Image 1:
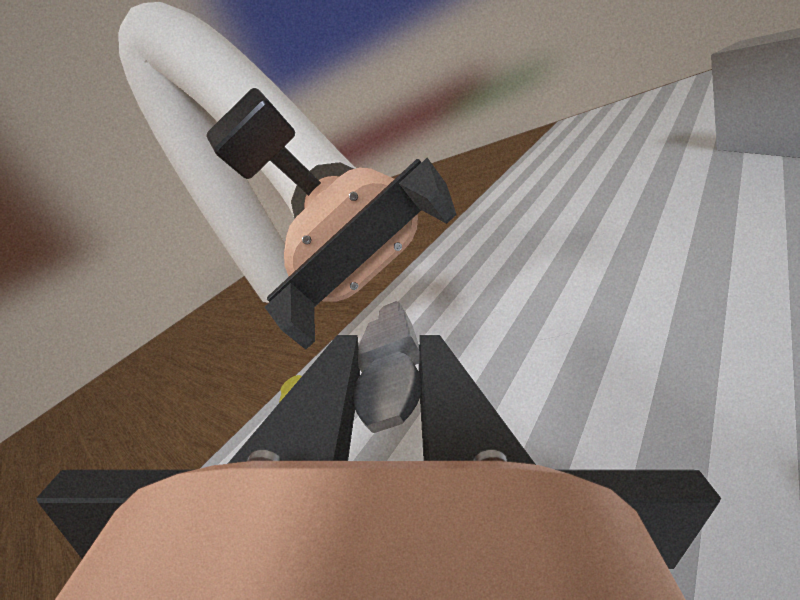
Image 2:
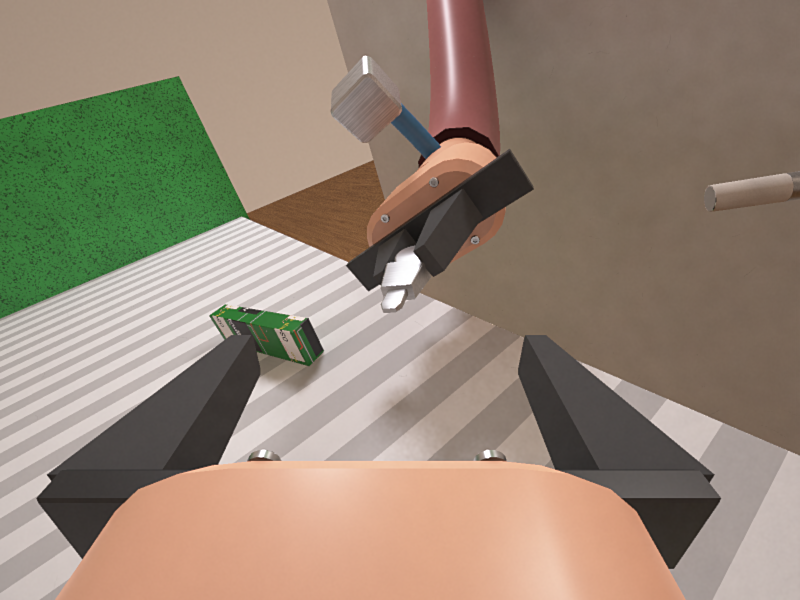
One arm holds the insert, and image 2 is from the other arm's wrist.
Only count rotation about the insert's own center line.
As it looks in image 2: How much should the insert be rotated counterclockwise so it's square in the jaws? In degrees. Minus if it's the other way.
25
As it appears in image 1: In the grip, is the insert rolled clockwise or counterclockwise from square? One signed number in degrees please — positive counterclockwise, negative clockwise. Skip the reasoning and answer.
25
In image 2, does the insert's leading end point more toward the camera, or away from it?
Toward
